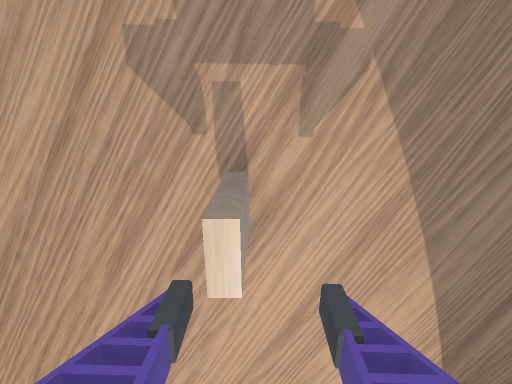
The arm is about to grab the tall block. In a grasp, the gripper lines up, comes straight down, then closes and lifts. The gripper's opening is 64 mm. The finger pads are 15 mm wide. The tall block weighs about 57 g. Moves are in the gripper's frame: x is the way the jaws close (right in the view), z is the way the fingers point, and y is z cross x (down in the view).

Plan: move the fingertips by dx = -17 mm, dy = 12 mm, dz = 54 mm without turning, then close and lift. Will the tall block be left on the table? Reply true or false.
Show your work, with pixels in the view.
Open fingertips: (188, 257) and (278, 259)
Their height above the table: 60 mm
Way in: clear.
The fingers overlap it by 41 mm from their tips.
Width at the pads: 19 mm
Once gripped, the pads press on it head-on.
Weight: about 57 g
Center of mass: (232, 221), 22 mm horizontally from the middle of where it's gripped
The pads can hold that.
Answer: false
